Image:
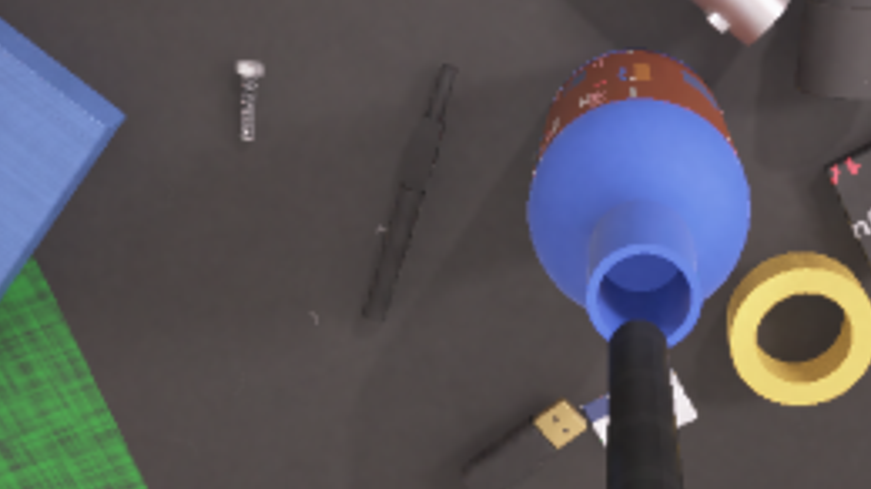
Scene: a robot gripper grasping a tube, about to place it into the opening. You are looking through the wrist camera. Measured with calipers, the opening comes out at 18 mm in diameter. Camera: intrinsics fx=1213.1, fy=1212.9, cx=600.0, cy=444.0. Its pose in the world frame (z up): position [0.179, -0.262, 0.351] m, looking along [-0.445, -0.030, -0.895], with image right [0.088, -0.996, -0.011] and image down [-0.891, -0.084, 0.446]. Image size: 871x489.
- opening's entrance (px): [644, 299]
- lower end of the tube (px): [637, 348]
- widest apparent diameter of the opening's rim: 95 px
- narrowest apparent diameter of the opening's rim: 89 px
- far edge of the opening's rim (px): [646, 343]
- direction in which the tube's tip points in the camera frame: [0.01, -0.44, 0.90]
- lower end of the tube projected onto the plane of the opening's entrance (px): [635, 301]

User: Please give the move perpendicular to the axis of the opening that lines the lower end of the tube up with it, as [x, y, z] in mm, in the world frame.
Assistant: [0.7, -1.5, 0.0]

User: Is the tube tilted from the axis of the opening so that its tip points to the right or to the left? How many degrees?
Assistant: 0 deg

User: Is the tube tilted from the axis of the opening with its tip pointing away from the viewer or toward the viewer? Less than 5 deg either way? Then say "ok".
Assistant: ok

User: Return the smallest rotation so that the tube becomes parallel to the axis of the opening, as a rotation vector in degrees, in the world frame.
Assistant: [0, 0, 0]

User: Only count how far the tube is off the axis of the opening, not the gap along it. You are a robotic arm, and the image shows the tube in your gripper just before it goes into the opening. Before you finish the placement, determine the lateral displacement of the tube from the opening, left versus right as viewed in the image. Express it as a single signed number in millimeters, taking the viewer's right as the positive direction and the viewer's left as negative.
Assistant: -1.6 mm

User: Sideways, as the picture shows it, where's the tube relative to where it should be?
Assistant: Too far left
